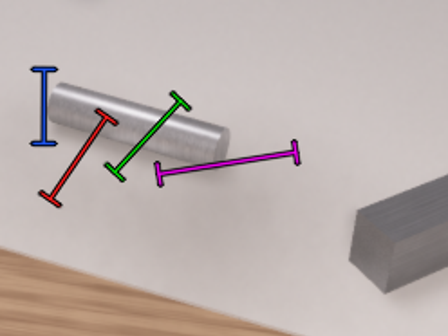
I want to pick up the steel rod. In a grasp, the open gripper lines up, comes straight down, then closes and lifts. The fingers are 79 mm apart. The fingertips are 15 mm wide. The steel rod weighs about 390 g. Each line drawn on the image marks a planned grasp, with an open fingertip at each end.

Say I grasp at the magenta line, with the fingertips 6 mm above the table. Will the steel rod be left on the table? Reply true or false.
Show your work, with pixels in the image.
Open fingertips: [158, 174] and [295, 152]
Way in: clear.
The fingers overlap it by 18 mm from their tips.
They only catch its edge, so the first finger pushes it aside.
Answer: true
